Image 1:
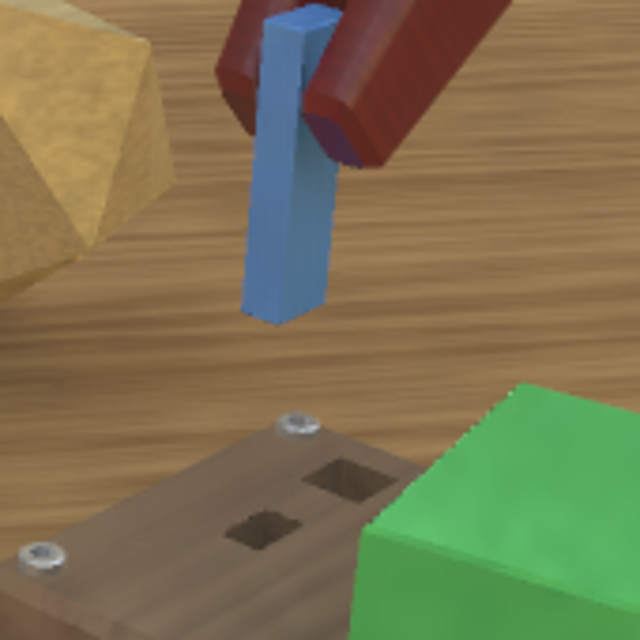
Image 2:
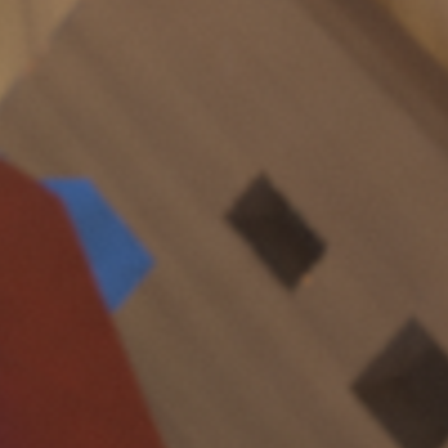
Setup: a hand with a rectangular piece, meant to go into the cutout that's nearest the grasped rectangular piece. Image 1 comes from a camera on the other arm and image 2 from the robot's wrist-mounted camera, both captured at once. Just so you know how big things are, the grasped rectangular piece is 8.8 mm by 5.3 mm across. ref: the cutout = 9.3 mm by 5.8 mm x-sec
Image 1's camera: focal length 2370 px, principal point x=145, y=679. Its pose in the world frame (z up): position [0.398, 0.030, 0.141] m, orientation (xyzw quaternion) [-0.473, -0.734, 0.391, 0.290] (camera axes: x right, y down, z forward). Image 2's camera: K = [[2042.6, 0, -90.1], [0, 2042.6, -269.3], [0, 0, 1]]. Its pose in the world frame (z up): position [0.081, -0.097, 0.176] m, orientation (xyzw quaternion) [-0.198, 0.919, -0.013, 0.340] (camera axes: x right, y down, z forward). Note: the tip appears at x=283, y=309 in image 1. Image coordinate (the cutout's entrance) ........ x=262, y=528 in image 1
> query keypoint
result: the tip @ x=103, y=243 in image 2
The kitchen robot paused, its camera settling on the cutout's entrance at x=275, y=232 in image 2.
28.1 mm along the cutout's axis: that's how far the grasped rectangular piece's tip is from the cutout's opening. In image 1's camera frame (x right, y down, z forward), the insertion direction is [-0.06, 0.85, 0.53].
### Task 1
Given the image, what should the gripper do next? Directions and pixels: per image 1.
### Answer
It's lined up and straight, so slide it straight in.
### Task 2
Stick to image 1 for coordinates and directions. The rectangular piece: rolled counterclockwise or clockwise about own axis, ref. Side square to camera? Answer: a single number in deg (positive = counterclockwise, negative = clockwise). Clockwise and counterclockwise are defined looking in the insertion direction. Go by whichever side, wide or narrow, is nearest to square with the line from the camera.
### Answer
-34
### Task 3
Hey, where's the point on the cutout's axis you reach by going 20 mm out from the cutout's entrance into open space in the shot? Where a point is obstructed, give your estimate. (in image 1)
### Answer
x=276, y=375
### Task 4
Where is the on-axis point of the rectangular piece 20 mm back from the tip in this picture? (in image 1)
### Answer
x=298, y=139
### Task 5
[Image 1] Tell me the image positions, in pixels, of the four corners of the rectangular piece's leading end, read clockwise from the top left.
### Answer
x=240, y=313, x=287, y=292, x=324, y=305, x=278, y=327
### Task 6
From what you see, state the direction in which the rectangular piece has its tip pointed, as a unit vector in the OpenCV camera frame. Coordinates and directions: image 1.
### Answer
[-0.05, 0.85, 0.53]
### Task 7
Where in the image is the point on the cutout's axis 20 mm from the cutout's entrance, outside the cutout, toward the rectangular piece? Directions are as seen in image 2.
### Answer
x=157, y=239
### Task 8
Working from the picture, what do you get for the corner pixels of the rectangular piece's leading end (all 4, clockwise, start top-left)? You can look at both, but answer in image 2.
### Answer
x=90, y=178, x=158, y=262, x=118, y=310, x=51, y=226
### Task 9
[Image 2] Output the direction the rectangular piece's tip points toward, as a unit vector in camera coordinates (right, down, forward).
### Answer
[0.62, 0.16, 0.77]
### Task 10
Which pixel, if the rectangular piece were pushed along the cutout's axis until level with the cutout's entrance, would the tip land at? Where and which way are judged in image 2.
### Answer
x=276, y=233
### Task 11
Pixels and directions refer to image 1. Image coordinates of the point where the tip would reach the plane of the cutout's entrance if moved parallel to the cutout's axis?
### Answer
x=262, y=528
